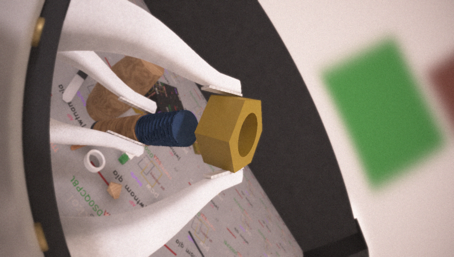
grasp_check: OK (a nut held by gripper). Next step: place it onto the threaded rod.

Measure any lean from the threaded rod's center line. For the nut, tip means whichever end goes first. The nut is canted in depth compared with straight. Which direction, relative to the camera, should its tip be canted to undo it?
Away from the camera

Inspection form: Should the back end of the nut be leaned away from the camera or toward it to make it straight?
The back end should be leaned 5.3° toward the camera.

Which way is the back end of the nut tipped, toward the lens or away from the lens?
Away from the lens

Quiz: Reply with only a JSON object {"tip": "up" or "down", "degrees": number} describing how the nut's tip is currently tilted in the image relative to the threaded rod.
{"tip": "up", "degrees": 13.7}

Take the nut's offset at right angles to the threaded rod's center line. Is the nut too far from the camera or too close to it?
Too far from the camera, by 6.7 mm.

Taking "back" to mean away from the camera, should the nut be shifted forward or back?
forward

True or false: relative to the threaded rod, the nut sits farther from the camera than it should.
True
